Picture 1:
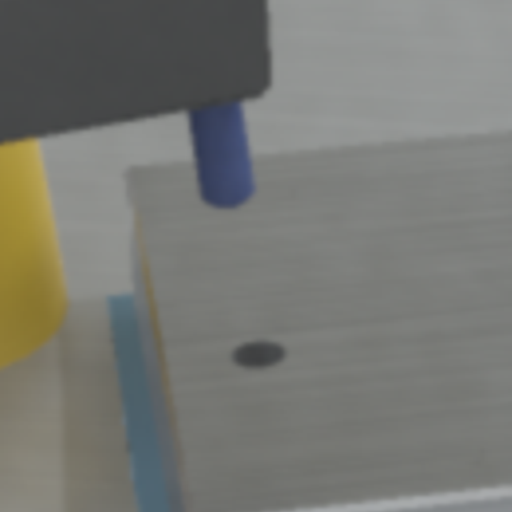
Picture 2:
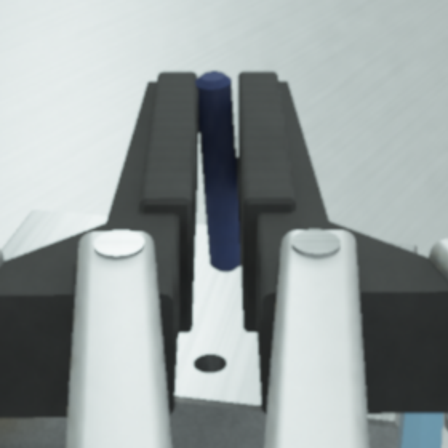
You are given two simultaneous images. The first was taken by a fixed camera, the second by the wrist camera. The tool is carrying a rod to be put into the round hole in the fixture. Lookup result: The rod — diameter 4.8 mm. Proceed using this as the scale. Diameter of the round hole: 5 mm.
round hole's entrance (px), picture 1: (258, 354)
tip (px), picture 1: (229, 201)
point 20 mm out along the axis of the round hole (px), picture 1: (246, 153)
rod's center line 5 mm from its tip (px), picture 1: (221, 148)
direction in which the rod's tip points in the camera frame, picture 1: [0.09, 0.91, 0.40]
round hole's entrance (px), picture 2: (210, 363)
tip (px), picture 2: (226, 266)
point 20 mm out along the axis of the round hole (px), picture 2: (209, 237)
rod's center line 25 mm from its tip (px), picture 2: (214, 100)
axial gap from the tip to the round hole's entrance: 17 mm
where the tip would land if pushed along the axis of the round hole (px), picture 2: (226, 373)
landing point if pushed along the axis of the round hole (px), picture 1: (239, 372)

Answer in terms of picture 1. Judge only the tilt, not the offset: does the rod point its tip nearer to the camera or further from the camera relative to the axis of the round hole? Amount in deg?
nearer, 2.4°

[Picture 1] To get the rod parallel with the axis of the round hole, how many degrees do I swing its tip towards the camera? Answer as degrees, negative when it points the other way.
-2.4

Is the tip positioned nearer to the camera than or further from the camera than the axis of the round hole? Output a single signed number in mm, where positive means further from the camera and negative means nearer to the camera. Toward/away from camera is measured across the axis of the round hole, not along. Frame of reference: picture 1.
-3

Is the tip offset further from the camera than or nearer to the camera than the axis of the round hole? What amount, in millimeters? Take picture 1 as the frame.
nearer, 3 mm

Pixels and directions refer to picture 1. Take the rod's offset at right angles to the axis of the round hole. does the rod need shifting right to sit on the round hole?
yes

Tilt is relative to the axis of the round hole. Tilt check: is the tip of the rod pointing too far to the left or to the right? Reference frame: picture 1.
right

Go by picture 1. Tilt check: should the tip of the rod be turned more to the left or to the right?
left
